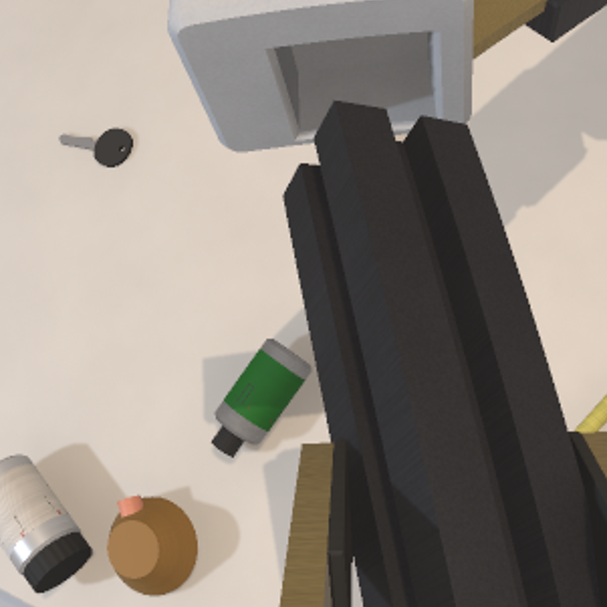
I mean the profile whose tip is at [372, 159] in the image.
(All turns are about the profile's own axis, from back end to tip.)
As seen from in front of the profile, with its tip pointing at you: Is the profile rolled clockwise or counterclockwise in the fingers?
counterclockwise
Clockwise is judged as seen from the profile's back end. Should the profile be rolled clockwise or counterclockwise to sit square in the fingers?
counterclockwise
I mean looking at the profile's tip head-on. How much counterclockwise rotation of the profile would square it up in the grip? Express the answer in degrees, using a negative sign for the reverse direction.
-26
